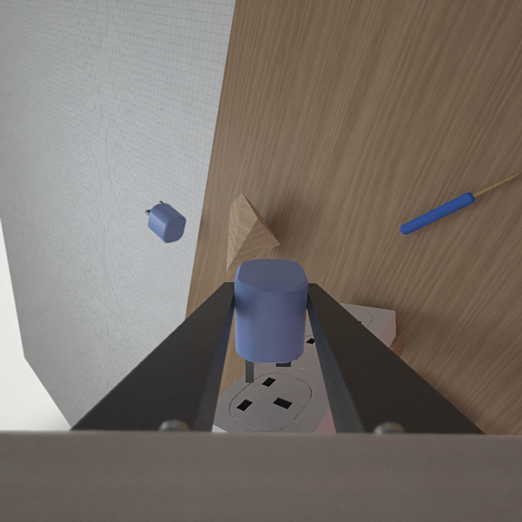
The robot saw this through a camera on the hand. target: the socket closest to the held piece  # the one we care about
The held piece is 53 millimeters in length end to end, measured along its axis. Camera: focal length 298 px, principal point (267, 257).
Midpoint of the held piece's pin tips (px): (269, 365)
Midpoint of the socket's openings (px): (271, 398)
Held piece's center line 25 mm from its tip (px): (269, 323)
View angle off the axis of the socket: 52°
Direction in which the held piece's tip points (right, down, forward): [-0.02, 0.95, 0.30]
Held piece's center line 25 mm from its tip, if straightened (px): (263, 321)
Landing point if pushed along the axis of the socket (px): (272, 397)
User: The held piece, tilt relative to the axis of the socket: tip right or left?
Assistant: Left
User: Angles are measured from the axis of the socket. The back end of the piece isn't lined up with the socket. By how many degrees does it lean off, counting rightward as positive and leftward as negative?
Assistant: +7°
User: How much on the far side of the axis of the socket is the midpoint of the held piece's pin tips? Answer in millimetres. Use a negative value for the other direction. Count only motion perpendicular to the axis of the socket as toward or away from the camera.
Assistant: +0.4
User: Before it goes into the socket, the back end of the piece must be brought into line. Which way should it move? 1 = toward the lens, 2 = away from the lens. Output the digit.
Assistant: 2
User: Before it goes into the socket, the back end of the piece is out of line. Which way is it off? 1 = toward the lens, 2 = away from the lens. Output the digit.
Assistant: 1
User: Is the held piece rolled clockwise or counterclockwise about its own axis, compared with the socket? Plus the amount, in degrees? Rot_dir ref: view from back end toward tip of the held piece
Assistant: 36° counterclockwise
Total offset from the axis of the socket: 1.1 mm
